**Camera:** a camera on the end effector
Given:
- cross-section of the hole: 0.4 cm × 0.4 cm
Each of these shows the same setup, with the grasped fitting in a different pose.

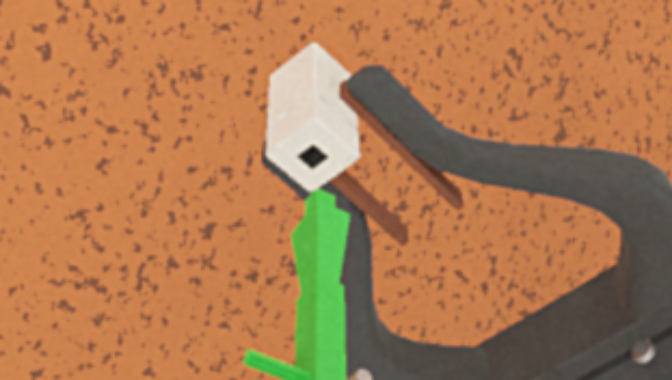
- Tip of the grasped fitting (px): [319, 199]
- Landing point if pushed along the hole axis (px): [319, 152]
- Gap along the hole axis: 11.9 mm

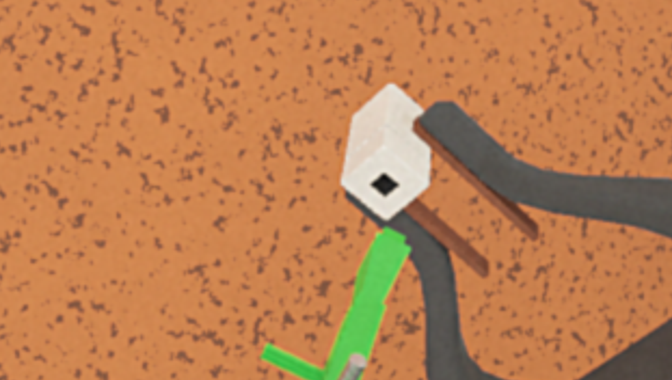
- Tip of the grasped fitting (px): [390, 240]
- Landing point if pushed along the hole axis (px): [397, 173]
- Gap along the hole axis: 19.2 mm

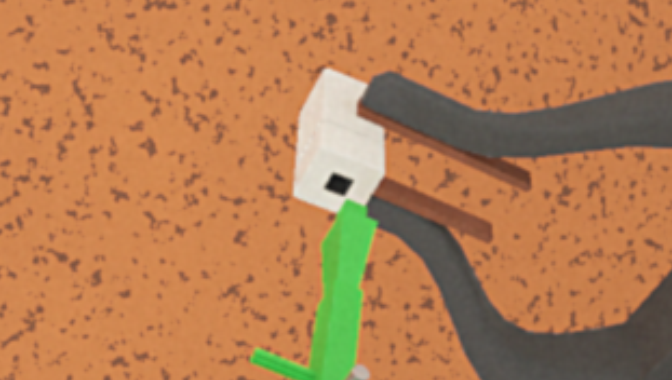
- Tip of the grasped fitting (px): [351, 209]
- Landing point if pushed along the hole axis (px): [352, 190]
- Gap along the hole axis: 4.9 mm

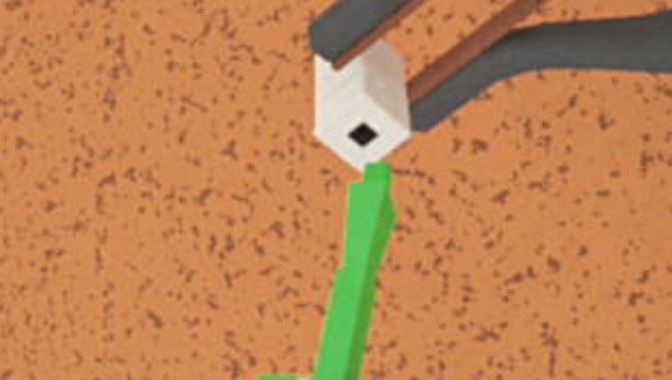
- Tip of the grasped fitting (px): [379, 169]
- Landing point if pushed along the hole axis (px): [375, 123]
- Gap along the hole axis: 11.7 mm

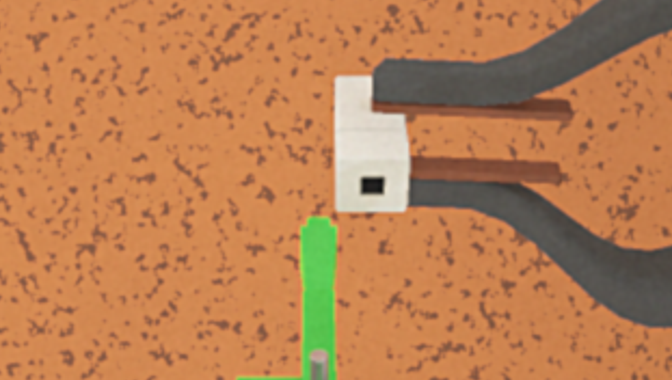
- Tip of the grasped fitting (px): [318, 226]
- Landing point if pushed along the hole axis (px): [318, 210]
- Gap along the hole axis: 4.0 mm
